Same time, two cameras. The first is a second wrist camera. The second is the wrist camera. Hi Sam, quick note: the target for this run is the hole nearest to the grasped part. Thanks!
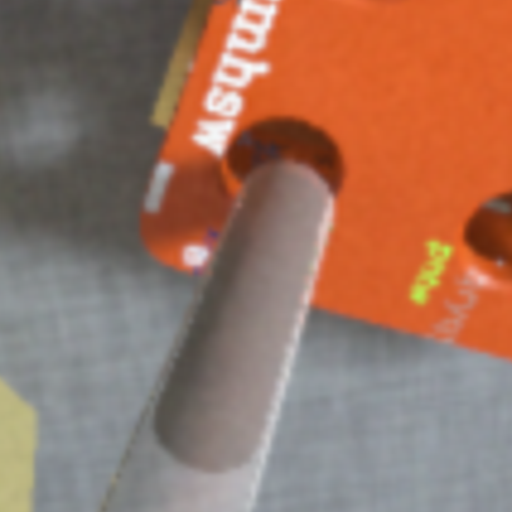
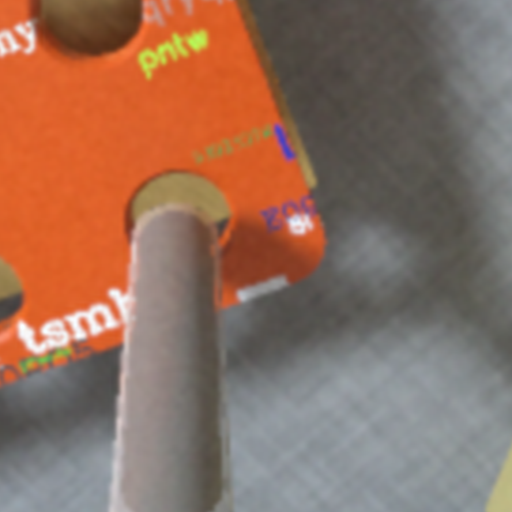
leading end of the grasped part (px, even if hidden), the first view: (287, 201)
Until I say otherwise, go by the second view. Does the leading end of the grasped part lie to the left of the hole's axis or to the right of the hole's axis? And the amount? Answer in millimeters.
left, 0.5 mm
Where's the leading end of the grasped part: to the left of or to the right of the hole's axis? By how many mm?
left, 0.5 mm
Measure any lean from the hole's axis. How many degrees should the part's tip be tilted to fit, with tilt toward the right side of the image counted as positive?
3°
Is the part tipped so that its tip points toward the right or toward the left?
Its tip points toward the left.
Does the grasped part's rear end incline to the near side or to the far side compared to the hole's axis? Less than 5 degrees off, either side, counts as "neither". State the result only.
far side
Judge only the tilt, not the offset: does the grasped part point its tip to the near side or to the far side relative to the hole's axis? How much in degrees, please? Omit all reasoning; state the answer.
near side, 11 degrees
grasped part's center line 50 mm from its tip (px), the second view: (172, 476)
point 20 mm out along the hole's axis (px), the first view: (279, 250)
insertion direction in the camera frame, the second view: [0.00, -0.29, 0.96]
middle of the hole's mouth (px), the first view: (280, 171)
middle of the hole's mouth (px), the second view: (180, 223)
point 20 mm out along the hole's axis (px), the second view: (175, 274)
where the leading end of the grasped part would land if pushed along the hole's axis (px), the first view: (287, 173)
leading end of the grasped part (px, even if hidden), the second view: (176, 235)
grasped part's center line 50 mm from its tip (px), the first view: (210, 416)
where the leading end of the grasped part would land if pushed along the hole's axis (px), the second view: (178, 217)
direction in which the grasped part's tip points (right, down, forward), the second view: [-0.03, -0.47, 0.88]
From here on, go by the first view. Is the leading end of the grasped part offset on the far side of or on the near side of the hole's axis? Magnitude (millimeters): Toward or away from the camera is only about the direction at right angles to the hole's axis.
far side, 0.3 mm
